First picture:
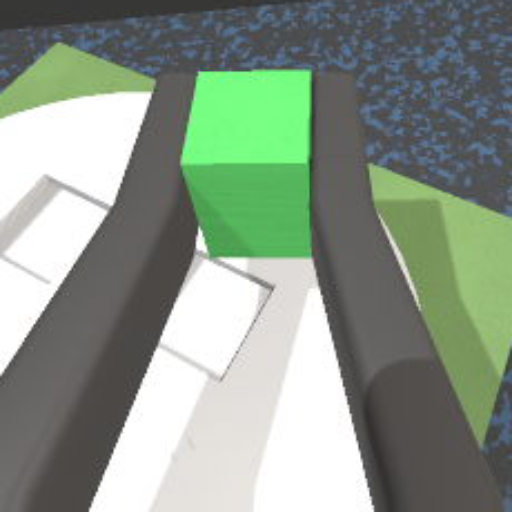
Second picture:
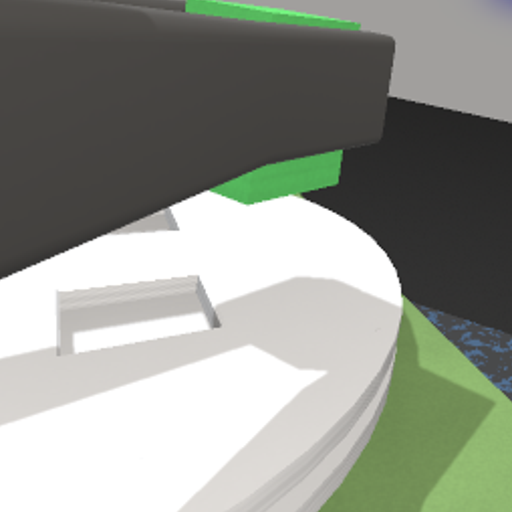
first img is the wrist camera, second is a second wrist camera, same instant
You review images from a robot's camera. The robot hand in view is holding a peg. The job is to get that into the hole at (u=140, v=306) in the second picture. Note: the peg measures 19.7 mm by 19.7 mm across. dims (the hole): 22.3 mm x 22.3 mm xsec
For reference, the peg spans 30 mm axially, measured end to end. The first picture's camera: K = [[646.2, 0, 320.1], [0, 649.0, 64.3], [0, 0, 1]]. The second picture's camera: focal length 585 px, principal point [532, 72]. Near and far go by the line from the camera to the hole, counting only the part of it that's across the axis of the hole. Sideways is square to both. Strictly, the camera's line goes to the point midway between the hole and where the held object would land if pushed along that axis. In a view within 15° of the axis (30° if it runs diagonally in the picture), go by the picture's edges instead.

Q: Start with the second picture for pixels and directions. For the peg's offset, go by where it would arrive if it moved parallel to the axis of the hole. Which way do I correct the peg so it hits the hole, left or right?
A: left
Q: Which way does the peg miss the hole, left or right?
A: right
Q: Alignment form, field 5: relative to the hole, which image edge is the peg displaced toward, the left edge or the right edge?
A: Right edge
